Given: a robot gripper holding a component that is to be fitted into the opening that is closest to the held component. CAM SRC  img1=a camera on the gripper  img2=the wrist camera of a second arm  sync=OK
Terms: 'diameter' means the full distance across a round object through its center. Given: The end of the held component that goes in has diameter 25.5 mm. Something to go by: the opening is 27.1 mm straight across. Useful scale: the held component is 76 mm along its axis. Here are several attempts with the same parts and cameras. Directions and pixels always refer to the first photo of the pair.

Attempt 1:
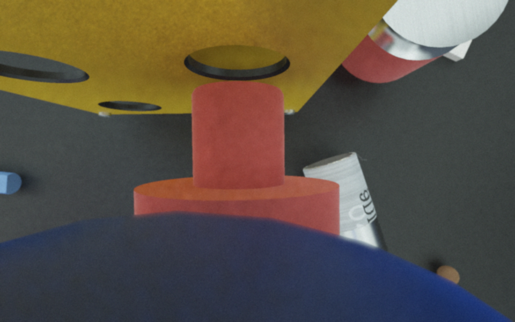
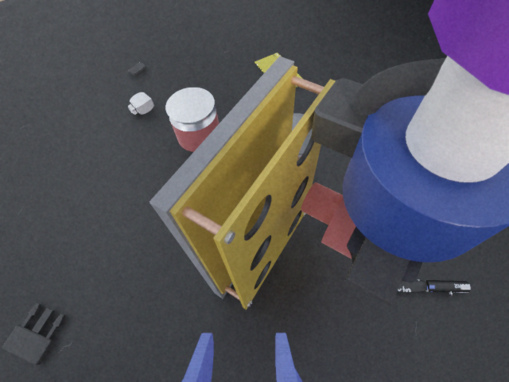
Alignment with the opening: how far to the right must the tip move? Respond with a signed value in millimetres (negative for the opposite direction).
0.0
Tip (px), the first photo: (238,92)
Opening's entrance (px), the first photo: (237,66)

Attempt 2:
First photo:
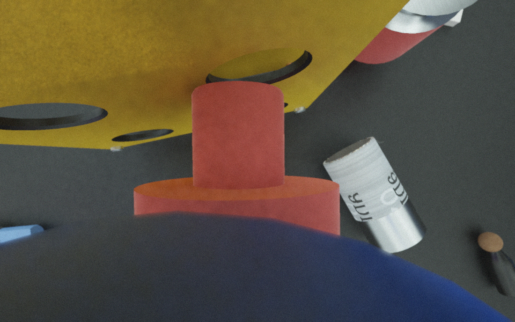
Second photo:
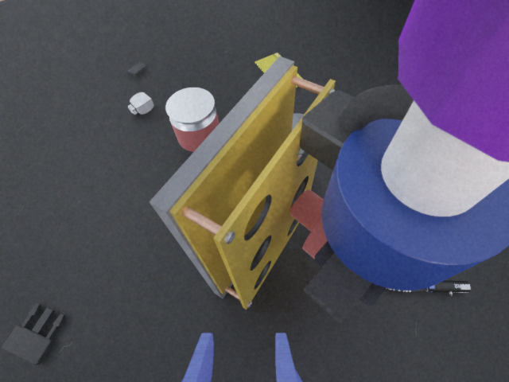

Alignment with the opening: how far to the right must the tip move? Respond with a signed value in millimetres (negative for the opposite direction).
+6.7
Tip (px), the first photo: (238,92)
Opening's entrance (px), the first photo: (258,72)

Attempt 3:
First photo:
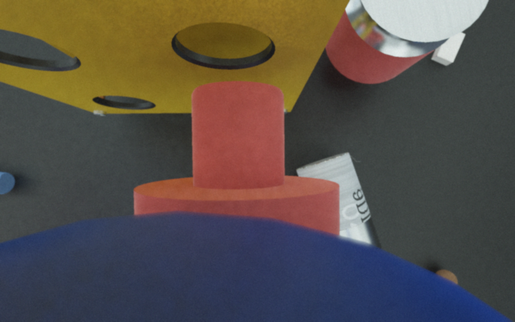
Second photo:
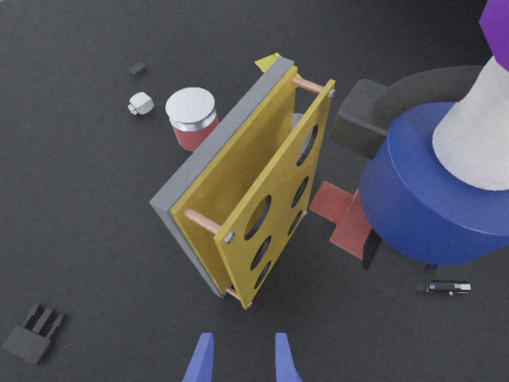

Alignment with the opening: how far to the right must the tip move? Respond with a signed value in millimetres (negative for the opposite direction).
-3.8
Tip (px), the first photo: (238,92)
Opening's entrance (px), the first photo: (224,50)

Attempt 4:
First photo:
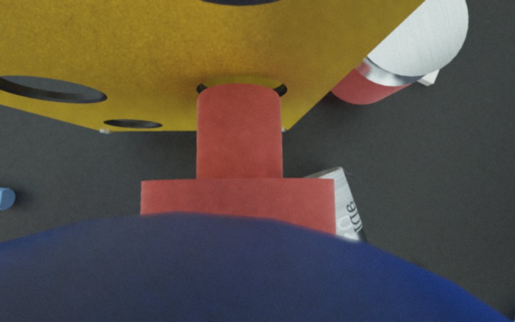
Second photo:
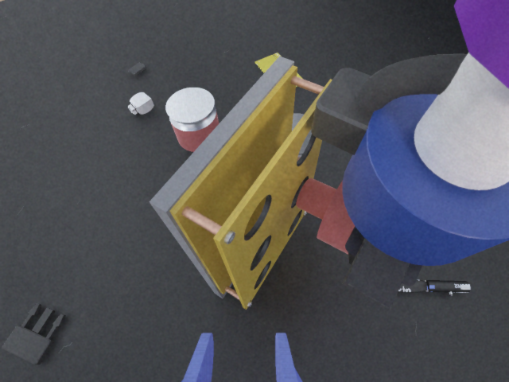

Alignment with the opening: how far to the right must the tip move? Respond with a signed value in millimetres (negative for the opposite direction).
+0.9
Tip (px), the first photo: (239,98)
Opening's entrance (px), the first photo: (242,91)
